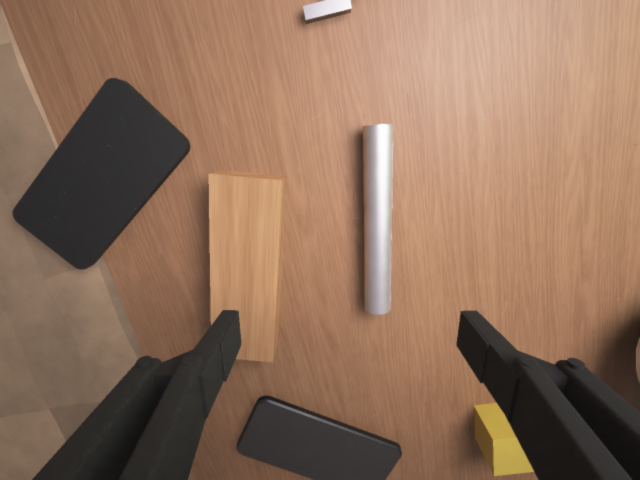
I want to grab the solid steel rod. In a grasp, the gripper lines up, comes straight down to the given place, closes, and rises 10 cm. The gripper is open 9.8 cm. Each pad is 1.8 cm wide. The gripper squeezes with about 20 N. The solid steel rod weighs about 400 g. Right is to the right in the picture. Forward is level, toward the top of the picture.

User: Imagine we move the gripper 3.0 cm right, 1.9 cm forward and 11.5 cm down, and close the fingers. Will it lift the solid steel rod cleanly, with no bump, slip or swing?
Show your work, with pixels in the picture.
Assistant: Open fingertips: (314, 224) and (442, 224)
Their height above the table: 1.1 cm
Way in: clear.
The fingers overlap it by 1.0 cm from their tips.
Width at the pads: 2.1 cm
Once gripped, the pads press on it about 5° from head-on.
Weight: about 400 g
Center of mass: (377, 224), 0.0 cm horizontally from the middle of where it's gripped
The pads can hold that.
Answer: Yes
